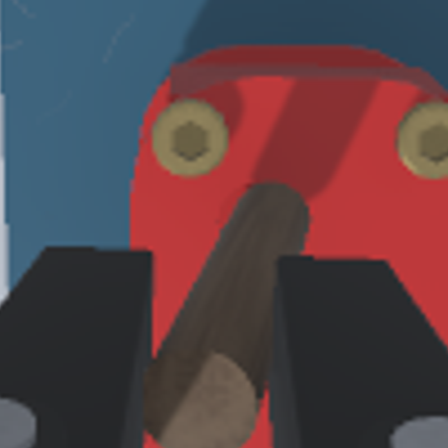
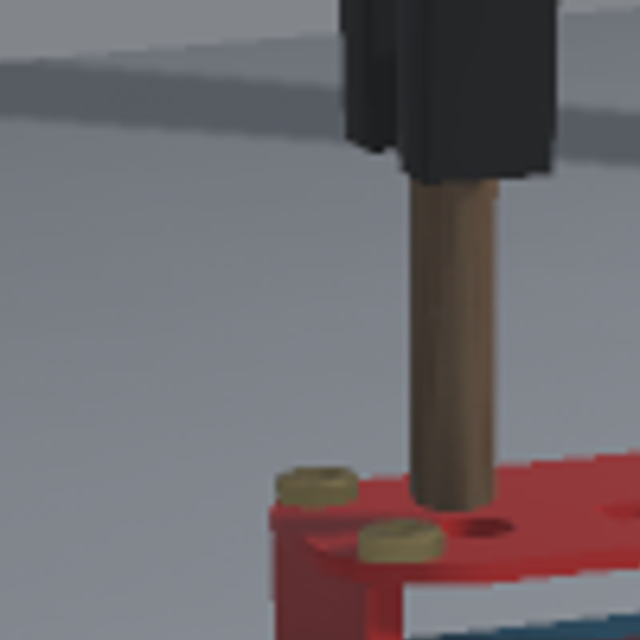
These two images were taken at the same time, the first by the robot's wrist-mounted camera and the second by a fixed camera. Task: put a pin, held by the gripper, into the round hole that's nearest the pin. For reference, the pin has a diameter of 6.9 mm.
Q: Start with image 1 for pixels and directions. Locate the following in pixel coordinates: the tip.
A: (272, 218)

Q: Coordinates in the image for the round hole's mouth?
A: (257, 220)

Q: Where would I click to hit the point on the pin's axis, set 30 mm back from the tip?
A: (220, 346)

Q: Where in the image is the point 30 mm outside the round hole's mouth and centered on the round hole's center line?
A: (285, 364)

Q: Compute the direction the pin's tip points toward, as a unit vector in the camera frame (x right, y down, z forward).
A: [0.19, -0.20, 0.96]

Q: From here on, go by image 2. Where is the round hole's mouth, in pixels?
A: (470, 527)

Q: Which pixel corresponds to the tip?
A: (453, 495)

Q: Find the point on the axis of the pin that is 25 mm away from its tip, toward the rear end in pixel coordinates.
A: (454, 206)

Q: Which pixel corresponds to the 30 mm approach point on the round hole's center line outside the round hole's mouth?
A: (463, 162)

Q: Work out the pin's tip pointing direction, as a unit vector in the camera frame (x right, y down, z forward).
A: [-0.01, 0.97, 0.25]

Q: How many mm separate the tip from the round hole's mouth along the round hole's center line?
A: 2.5 mm

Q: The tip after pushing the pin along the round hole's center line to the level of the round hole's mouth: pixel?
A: (454, 526)

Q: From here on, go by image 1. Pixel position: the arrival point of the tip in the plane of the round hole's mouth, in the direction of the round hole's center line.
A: (270, 210)

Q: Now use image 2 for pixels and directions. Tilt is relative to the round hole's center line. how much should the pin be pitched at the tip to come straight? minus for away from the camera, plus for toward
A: +10.8°

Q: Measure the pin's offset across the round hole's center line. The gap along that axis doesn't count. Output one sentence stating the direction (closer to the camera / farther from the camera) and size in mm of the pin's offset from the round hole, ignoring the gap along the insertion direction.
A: The pin is 0.8 mm farther from the camera.
